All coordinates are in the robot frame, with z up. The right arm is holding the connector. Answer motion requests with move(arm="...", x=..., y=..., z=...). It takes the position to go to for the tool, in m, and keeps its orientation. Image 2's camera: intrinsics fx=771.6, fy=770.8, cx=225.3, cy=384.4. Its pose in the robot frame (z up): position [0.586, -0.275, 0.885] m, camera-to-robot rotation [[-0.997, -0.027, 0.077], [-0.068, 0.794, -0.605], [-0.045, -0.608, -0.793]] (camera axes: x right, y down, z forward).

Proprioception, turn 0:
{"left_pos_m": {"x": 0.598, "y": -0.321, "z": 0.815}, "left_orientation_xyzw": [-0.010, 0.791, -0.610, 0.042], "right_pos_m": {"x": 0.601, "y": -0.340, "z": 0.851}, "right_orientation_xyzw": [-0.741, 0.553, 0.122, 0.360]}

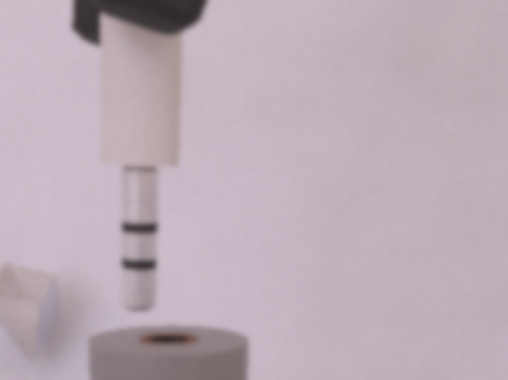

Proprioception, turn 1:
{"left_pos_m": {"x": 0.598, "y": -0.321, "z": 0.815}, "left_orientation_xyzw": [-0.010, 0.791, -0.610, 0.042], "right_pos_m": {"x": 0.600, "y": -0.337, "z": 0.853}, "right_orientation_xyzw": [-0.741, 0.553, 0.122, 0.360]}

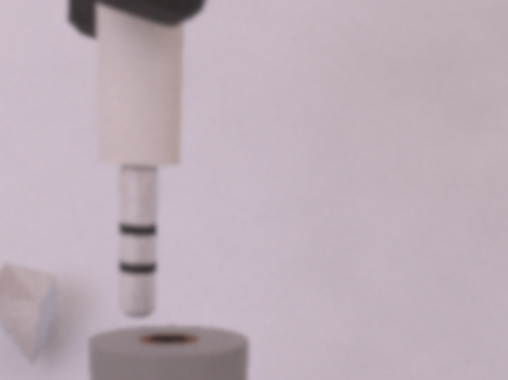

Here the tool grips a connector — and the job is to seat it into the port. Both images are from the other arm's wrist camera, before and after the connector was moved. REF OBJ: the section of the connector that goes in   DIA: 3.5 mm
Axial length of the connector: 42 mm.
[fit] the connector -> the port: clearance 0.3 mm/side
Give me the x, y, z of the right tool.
{"x": 0.600, "y": -0.337, "z": 0.853}
